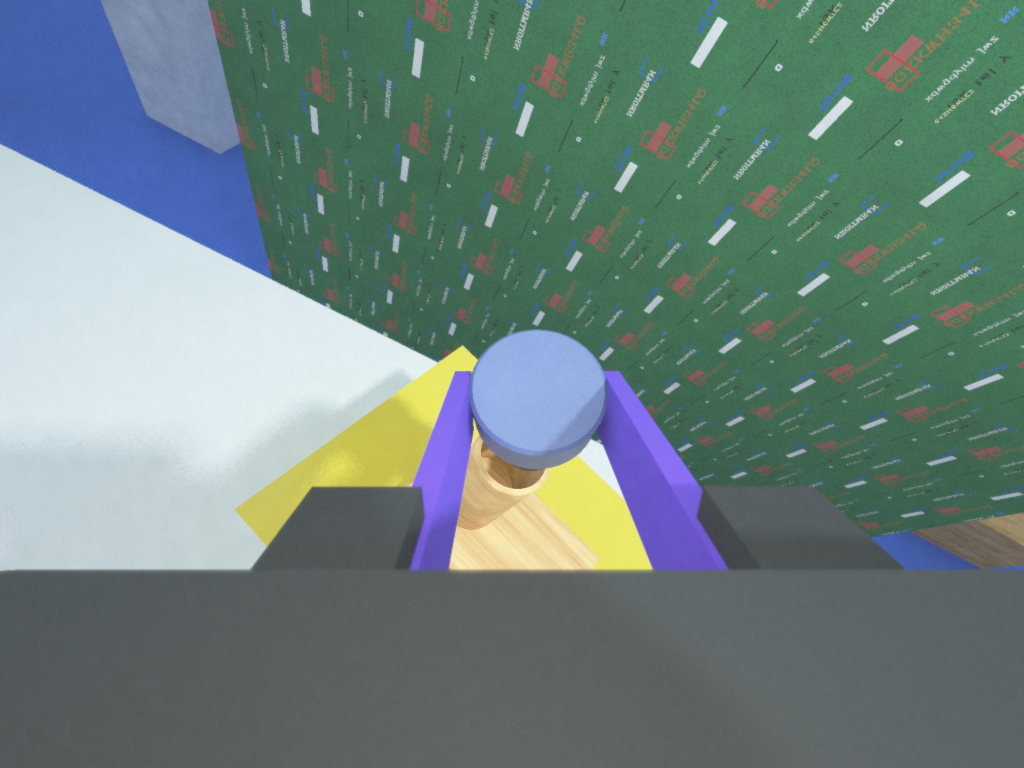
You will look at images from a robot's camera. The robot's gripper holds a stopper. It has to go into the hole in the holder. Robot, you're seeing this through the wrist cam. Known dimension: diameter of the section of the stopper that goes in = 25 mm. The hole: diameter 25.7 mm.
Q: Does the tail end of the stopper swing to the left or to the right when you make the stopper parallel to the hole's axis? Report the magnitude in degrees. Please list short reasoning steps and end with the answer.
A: Tip at x=531, y=437
30 mm back along its center line: x=536, y=403
If it were straight, that would be at x=570, y=397
The difference has a component of 32.6 px to the left
At about 3.34 px/mm, that's 32.6 / 3.34 = 9.8 mm
Its tail end leans asin(9.8 / 30) = 19° that way, so its tip points to the right
Answer: 19 deg right
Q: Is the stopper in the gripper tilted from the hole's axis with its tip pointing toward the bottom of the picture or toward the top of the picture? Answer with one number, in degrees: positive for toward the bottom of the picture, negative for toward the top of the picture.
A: -5
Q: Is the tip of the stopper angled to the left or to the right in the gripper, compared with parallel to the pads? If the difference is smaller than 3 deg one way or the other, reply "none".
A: none
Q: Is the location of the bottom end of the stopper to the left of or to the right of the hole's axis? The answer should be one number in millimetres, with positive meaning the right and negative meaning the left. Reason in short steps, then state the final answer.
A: Tip at x=531, y=437, hole at x=514, y=454
Gap along the axis ≈ 14.9 mm
Pushed straight in, it lands at x=516, y=452
Its miss has a component of 2.2 px to the right
Scale that way ≈ 2.56 px/mm
Offset = 2.2 / 2.56 = 0.9 mm
Answer: 0.9
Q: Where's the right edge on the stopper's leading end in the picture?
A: x=565, y=438
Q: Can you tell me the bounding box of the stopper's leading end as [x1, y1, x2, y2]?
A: [497, 405, 565, 471]
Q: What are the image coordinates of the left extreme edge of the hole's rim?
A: x=481, y=450
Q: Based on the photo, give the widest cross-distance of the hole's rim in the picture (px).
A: 70
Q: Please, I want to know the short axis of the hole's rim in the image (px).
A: 61
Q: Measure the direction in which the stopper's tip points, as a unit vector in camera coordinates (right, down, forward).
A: [0.00, 0.43, 0.90]
